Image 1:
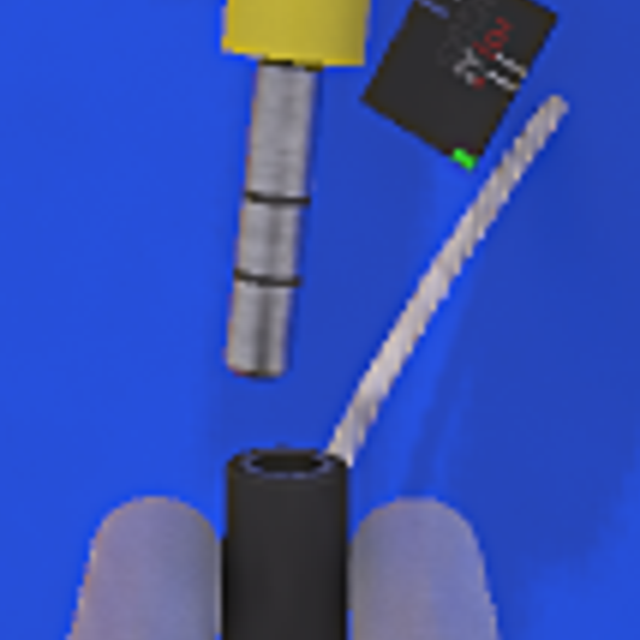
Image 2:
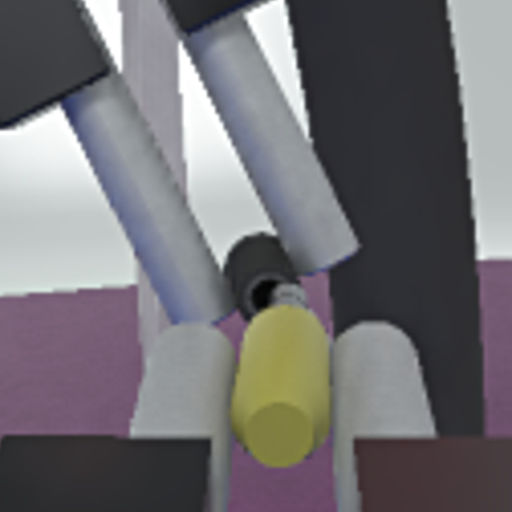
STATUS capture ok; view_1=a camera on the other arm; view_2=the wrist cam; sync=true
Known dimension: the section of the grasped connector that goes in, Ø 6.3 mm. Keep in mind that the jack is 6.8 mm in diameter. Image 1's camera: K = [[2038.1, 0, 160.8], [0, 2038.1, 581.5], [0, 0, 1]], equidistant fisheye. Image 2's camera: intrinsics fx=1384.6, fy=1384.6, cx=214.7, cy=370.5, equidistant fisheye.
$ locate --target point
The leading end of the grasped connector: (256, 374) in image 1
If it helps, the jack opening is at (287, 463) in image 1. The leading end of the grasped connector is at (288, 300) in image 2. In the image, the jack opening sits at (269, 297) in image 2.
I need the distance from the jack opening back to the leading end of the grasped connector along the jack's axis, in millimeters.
8.6 mm

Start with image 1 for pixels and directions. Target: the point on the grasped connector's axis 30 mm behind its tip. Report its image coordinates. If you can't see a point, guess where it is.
(292, 55)

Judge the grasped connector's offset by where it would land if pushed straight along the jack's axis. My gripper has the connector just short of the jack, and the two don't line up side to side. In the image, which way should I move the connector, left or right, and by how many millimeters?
Right, 3.0 mm

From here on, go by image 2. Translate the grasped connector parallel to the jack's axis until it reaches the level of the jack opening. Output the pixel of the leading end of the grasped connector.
(285, 291)

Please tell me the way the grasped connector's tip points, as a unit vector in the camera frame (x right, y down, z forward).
[0.07, -0.28, 0.96]

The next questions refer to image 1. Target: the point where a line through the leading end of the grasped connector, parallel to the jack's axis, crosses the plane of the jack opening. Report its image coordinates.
(255, 462)

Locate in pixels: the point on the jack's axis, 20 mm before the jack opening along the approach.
(290, 256)

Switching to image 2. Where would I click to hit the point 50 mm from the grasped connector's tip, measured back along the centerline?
(282, 386)

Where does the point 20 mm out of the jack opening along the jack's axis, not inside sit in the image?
(275, 318)

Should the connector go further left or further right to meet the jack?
left

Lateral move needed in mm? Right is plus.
-2.8 mm

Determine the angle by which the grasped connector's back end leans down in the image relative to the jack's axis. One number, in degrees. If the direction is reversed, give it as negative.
4

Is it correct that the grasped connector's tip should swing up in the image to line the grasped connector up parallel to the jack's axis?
No
